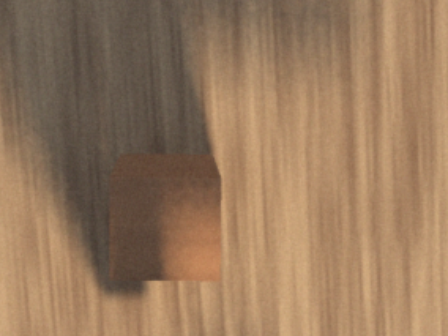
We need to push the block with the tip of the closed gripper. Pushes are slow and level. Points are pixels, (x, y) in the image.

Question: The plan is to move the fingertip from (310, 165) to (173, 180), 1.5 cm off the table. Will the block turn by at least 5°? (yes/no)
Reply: yes

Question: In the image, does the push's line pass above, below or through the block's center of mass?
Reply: Above it

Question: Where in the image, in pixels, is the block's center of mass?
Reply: (165, 211)

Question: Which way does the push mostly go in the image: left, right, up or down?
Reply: left
